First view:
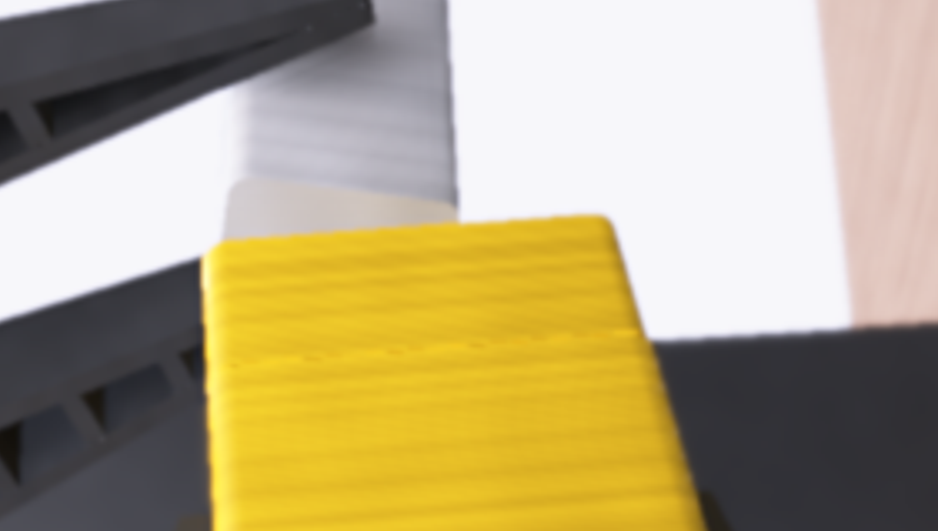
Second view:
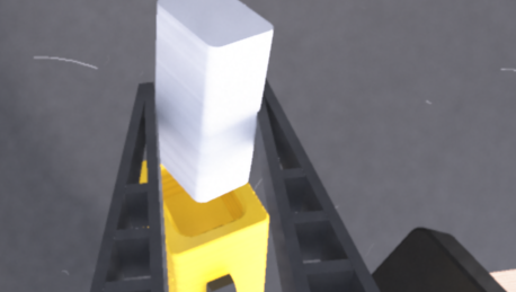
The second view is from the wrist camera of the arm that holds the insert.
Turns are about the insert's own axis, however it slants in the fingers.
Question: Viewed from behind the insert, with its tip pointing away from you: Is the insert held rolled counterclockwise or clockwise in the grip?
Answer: Counterclockwise
